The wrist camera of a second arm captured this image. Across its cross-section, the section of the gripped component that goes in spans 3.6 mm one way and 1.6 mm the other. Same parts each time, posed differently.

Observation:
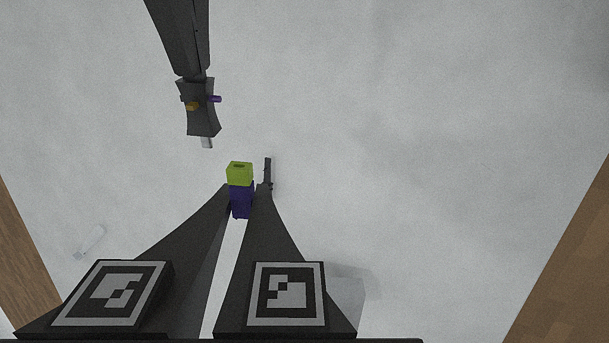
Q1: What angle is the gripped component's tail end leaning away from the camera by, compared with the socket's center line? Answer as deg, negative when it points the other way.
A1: 0
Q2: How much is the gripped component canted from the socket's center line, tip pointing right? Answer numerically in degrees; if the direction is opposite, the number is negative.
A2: 0
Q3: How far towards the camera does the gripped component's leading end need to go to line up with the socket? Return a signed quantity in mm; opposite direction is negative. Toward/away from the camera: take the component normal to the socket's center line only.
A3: -0.1

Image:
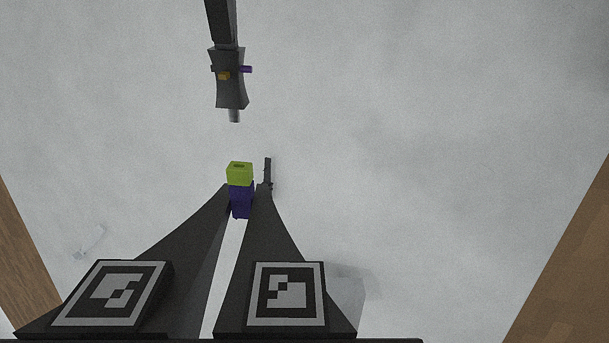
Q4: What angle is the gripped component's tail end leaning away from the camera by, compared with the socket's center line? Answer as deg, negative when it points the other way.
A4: 0
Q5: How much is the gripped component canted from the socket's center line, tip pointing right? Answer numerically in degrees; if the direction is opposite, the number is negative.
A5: 0
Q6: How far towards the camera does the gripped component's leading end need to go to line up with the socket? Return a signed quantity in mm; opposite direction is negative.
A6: 0.1

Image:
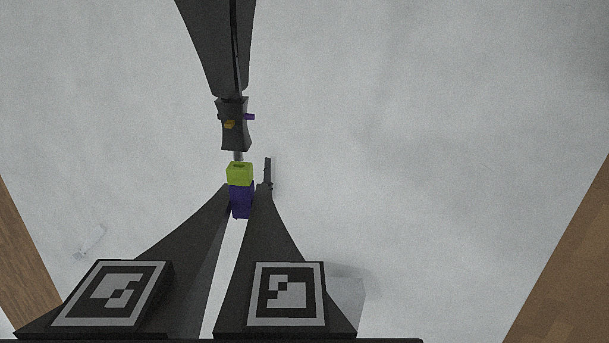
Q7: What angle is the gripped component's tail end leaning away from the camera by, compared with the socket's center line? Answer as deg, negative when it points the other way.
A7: 0
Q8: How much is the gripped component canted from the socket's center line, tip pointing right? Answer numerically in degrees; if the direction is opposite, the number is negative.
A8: 0
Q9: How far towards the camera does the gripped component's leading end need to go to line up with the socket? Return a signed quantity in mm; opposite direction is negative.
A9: -0.1

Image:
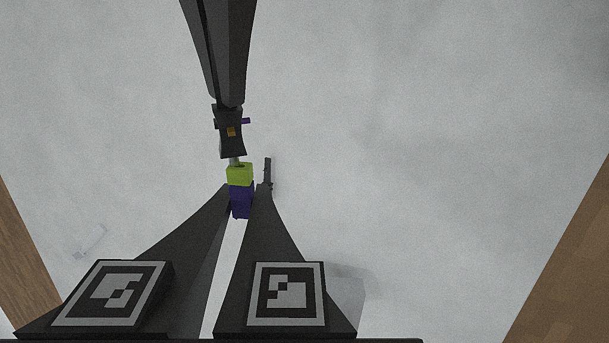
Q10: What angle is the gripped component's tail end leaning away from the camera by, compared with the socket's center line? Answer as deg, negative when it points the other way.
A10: -2
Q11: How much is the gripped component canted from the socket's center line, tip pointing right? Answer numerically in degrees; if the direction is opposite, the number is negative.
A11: 0

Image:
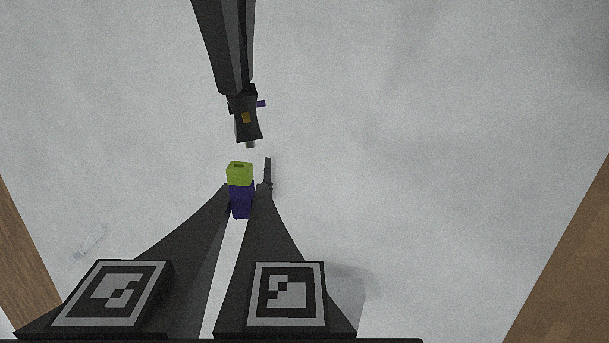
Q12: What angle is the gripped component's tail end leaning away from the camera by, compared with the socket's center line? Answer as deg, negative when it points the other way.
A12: -13
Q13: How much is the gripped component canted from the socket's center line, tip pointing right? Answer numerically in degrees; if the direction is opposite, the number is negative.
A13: 4
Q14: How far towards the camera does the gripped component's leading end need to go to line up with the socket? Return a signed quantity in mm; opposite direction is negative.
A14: 1.5

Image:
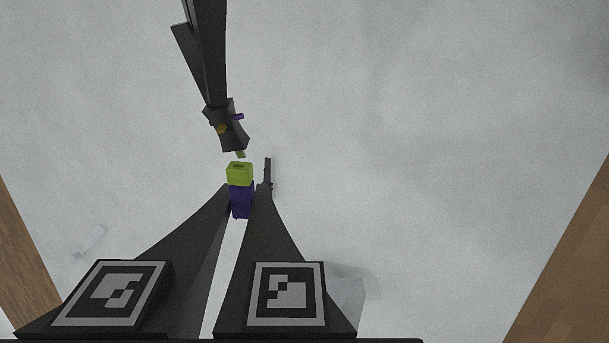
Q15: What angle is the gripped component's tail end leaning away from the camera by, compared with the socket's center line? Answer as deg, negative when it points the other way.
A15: -5
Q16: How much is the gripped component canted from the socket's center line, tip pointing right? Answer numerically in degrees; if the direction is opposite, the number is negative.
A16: 16
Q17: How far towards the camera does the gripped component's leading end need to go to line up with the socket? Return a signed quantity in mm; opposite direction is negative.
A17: 4.6

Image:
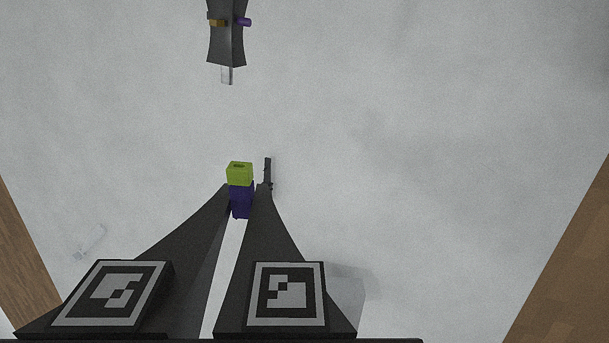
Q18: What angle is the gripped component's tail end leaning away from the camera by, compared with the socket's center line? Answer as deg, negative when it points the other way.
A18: 2
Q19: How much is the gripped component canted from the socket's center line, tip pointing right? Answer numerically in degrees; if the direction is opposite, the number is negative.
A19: -7
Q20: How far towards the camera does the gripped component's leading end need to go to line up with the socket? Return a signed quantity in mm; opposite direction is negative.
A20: -2.0
